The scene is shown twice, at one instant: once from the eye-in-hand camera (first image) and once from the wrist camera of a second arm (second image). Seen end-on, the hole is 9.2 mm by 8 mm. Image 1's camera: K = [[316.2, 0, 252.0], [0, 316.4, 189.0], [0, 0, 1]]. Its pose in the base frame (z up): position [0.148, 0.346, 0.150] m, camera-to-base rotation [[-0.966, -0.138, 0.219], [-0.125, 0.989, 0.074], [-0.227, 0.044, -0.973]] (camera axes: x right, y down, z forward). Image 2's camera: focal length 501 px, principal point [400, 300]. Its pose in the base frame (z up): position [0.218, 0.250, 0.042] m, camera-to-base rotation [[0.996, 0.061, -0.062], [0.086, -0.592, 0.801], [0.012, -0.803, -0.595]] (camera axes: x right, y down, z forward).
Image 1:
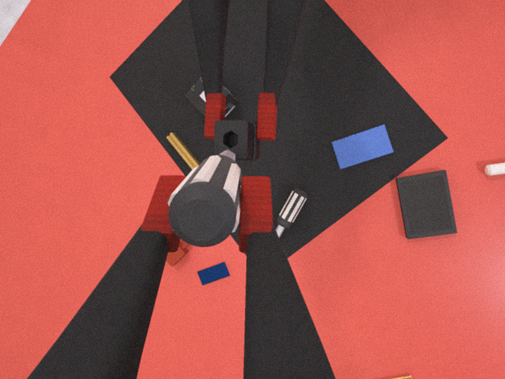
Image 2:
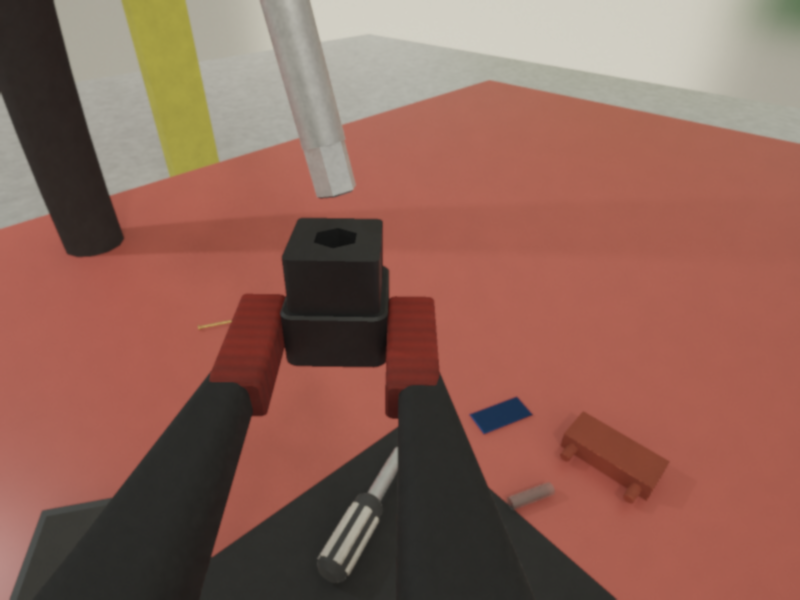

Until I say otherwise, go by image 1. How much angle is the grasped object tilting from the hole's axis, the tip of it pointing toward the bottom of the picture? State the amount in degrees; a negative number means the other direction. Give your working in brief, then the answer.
Tip at [227, 157]
50 mm back along its center line: [216, 183]
If it were straight, that would be at [183, 159]
The difference has a component of 21.7 px toward the bottom of the picture
At about 2.86 px/mm, that's 21.7 / 2.86 = 7.6 mm
Its back end leans asin(7.6 / 50) = 9° that way, so its tip points toward the top of the picture
=> -9
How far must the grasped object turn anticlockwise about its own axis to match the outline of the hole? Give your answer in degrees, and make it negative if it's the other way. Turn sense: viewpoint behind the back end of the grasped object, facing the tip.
2
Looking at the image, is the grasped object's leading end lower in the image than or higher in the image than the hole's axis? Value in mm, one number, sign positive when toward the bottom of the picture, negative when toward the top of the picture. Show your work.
Tip at [227, 157], hole at [230, 139]
Gap along the axis ≈ 5.5 mm
Pushed straight in, it lands at [230, 157]
Its miss has a component of 18.3 px toward the bottom of the picture
Scale that way ≈ 1.95 px/mm
Offset = 18.3 / 1.95 = 9.4 mm
=> 9.4
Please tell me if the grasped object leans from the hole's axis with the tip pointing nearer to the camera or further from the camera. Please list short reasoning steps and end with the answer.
Tip at [227, 157]
50 mm back along its center line: [216, 183]
If it were straight, that would be at [183, 159]
The difference has a component of 31.9 px nearer to the camera
At about 2.68 px/mm, that's 31.9 / 2.68 = 11.9 mm
Its back end leans asin(11.9 / 50) = 14° that way, so its tip points further from the camera
=> further
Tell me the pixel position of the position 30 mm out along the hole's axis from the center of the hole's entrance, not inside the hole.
[209, 136]
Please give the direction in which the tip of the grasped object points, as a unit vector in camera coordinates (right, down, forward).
[0.00, -0.27, 0.96]
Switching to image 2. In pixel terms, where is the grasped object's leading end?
[337, 193]
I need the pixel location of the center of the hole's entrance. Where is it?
[335, 237]
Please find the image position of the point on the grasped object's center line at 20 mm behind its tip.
[309, 90]
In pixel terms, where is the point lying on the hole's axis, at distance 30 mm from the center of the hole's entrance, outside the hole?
[326, 70]
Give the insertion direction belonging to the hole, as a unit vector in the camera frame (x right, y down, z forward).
[-0.02, 0.84, 0.54]
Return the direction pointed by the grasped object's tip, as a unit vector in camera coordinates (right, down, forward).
[0.22, 0.90, 0.39]
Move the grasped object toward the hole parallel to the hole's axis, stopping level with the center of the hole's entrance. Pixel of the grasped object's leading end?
[338, 218]
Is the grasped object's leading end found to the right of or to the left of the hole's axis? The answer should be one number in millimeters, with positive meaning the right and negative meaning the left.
0.8
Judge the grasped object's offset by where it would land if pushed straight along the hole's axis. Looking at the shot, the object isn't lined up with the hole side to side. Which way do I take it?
Left
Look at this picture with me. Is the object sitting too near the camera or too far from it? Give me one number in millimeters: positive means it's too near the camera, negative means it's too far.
-9.3 mm
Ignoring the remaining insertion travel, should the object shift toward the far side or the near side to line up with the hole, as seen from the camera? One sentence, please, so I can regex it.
It should shift toward the near side.
